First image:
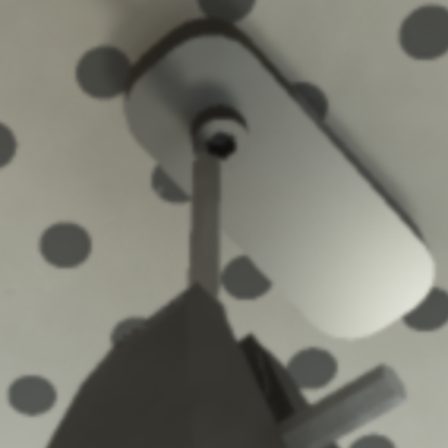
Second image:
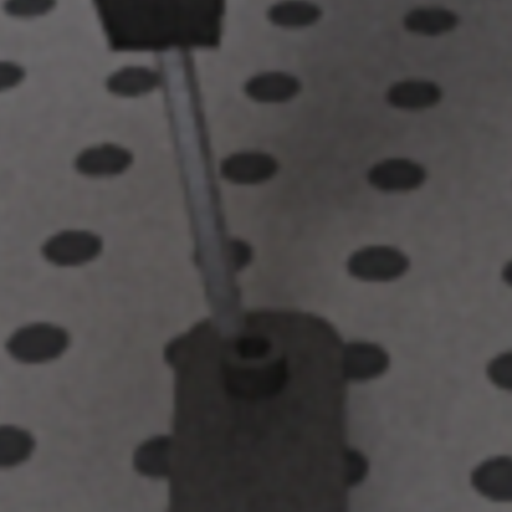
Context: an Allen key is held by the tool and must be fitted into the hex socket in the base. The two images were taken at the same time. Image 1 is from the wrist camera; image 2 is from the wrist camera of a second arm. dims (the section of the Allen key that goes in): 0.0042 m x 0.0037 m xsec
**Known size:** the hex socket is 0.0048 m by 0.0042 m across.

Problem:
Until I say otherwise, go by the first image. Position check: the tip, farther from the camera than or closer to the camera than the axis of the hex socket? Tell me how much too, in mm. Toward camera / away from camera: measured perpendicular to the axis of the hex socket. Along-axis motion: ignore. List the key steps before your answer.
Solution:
The first image: tip at [207, 165], hex socket at [221, 145]
The second image: tip at [229, 327], hex socket at [252, 347]
Let g be the gap along the axis, d the offset away from the first image's camera, and s the offset to the right in the first image
s ≈ -2.4 mm
In the first image it looks 2.3 mm out along the axis: 0.43 g + 0.9 d + 0.01 s = 2.3
In the second image it looks 2.5 mm out along the axis: 0.79 g - 0.52 d - 0.34 s = 2.5
Solving: g = 2.9 mm, d = 1.2 mm
=> 1.2 mm farther
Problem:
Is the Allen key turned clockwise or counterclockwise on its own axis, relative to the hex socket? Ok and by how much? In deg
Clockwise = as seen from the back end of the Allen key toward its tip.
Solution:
Can't tell exactly from this view: probably between 9 deg clockwise and 19 deg counterclockwise. A closer look or another angle would help.
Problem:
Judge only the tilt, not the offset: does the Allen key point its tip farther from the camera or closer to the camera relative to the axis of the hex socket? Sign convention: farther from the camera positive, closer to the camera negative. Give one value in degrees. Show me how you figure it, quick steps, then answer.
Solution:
Tip at [207, 165]
20 mm back along its center line: [205, 241]
If it were straight, that would be at [218, 231]
The difference has a component of 7.7 px farther from the camera
At about 6.78 px/mm, that's 7.7 / 6.78 = 1.1 mm
Its back end leans asin(1.1 / 20) = 3° that way, so its tip points closer to the camera
=> -3
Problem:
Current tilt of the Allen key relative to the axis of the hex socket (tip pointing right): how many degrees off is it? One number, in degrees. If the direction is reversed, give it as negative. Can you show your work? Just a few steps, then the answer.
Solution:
Tip at [207, 165]
20 mm back along its center line: [205, 241]
If it were straight, that would be at [218, 231]
The difference has a component of 14.5 px left
At about 7.82 px/mm, that's 14.5 / 7.82 = 1.9 mm
Its back end leans asin(1.9 / 20) = 5° that way, so its tip points right
=> +5
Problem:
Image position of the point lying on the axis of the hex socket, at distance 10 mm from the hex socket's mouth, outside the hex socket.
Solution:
[227, 176]
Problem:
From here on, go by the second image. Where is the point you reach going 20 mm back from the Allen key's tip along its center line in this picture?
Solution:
[202, 194]
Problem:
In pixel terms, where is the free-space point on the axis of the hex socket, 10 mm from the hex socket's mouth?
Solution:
[248, 281]
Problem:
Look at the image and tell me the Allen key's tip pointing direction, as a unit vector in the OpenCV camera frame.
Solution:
[0.08, 0.70, 0.71]
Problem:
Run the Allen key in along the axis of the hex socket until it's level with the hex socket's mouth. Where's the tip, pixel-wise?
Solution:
[231, 346]
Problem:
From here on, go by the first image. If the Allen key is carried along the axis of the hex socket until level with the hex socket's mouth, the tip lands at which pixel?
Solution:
[205, 156]
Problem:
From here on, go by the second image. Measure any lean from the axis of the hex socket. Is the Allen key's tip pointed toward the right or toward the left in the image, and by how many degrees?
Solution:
Toward the right, 6°
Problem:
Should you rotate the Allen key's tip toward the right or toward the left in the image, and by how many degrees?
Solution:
Toward the left, 6°
